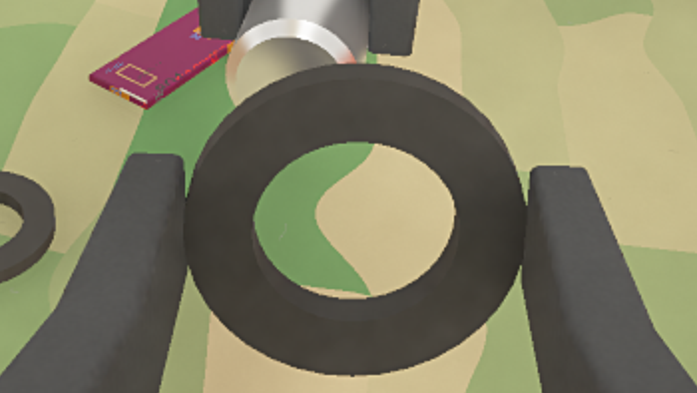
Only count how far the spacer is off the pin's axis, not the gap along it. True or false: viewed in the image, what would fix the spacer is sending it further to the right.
False
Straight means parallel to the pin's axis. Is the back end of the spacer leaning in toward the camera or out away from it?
toward
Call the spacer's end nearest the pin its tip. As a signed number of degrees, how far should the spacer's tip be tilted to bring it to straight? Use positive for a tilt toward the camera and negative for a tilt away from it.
+5°
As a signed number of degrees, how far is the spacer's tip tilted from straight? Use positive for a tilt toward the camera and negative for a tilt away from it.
-5°
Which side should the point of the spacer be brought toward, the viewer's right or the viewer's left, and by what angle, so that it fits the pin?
The viewer's right, 7°
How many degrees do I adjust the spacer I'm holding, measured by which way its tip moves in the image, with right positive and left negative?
7°
